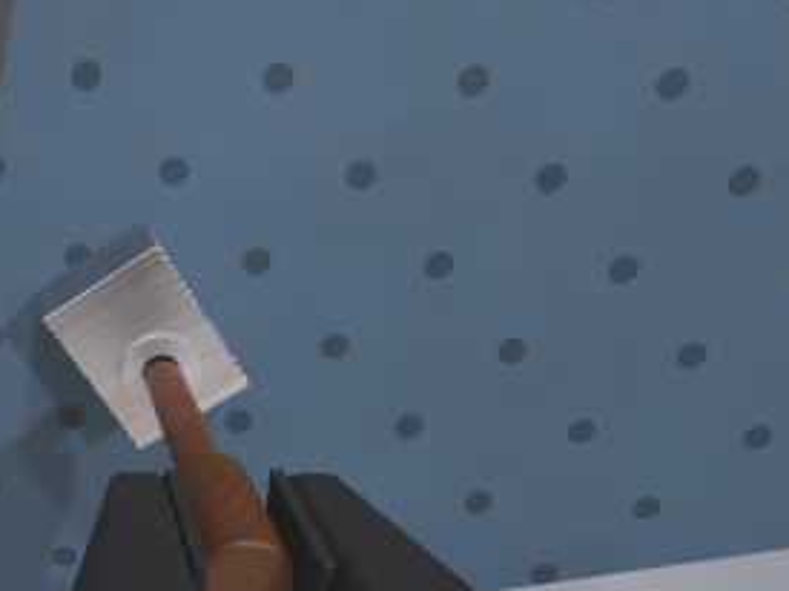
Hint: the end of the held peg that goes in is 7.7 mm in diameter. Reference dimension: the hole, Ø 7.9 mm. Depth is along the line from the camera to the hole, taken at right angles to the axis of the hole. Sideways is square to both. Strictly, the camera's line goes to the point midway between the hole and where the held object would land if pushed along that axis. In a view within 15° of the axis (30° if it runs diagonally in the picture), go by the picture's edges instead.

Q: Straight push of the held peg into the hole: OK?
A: Yes. It's lined up and straight, so slide it straight in.

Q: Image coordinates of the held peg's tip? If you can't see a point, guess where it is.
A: [163, 376]

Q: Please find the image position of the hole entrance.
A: [161, 372]

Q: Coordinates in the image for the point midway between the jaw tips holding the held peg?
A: [220, 503]

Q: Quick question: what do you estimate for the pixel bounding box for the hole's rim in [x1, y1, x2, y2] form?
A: [142, 354, 181, 390]

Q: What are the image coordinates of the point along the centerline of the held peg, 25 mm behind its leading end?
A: [188, 439]

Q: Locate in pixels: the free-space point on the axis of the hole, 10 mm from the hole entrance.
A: [170, 394]

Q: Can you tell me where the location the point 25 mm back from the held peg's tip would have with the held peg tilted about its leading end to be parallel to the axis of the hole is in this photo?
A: [187, 439]

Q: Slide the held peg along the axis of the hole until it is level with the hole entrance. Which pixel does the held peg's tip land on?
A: [161, 372]
